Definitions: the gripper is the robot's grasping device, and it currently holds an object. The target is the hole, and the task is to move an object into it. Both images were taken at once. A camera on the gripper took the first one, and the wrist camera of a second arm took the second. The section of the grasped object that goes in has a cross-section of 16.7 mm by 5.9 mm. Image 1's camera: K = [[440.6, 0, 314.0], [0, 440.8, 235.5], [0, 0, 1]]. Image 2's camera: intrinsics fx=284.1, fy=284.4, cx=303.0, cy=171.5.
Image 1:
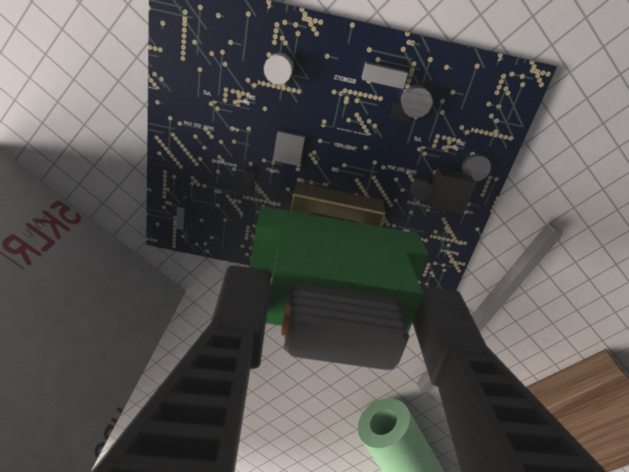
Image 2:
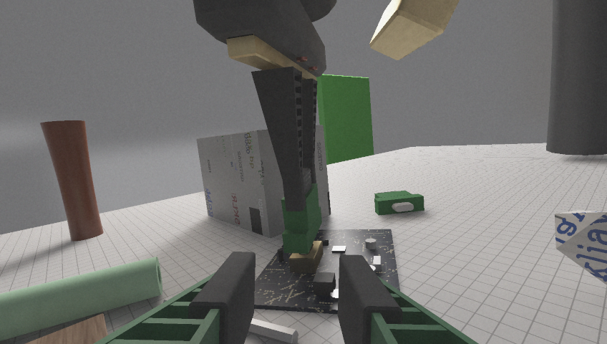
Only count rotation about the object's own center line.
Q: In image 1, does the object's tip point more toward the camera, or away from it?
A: away
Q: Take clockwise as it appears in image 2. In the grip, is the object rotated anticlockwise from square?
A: no
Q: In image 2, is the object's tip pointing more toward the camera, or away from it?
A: away
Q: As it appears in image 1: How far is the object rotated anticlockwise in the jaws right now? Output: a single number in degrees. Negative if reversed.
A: -3
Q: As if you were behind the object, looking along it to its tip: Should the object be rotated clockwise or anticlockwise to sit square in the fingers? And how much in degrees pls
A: anticlockwise, 3 degrees
